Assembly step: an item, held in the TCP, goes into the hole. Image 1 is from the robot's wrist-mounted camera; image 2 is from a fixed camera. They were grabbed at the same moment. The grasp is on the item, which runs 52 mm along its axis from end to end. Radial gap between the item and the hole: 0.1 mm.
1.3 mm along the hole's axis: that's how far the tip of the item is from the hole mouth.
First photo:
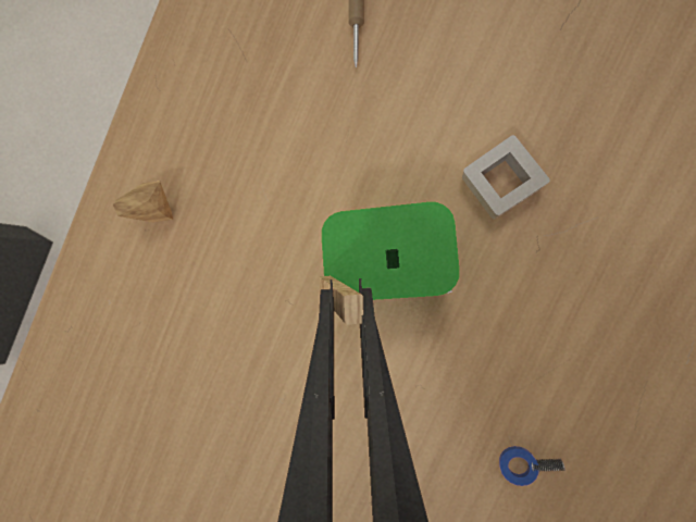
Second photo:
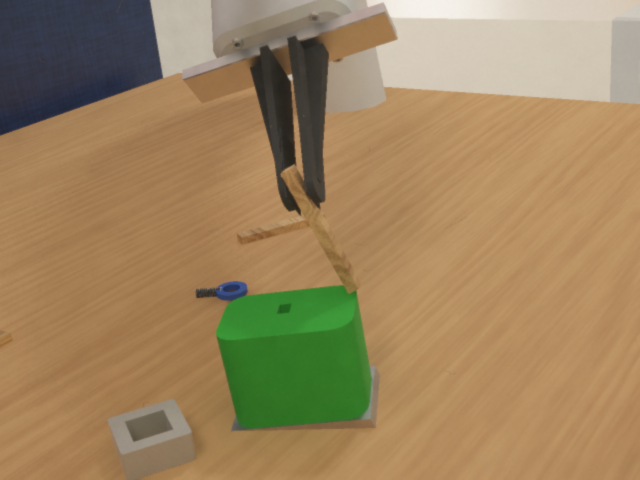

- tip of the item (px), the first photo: (325, 285)
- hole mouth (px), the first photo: (392, 258)
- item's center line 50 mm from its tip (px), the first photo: (351, 307)
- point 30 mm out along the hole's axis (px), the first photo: (388, 253)
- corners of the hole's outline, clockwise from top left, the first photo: (385, 249), (398, 248), (399, 268), (387, 269)
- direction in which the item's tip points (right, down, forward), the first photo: [-0.20, -0.05, 0.98]
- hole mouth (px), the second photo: (284, 308)
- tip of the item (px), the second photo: (354, 288)
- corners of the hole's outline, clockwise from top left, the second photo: (279, 304), (291, 303), (289, 312), (276, 314)
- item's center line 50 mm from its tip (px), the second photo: (290, 174)
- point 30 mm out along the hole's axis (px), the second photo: (269, 236)
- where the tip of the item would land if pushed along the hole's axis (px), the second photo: (355, 291)
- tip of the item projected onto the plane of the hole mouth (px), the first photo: (326, 285)
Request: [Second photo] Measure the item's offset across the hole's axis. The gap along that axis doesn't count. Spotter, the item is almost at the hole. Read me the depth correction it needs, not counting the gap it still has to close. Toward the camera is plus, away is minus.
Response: +3 mm
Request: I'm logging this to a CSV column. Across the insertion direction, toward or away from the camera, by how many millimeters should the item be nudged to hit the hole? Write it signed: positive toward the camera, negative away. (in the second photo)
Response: 3
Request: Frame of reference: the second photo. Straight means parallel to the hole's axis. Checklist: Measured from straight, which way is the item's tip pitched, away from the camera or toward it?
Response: The tip is pitched 11° toward the camera.
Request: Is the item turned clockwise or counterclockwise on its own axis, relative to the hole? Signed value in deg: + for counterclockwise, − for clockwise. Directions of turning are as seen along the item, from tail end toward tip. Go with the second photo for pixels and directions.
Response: -2
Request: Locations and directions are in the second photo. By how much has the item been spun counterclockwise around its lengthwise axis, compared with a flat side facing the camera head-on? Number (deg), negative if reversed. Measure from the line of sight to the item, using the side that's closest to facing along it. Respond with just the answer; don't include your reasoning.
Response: -17
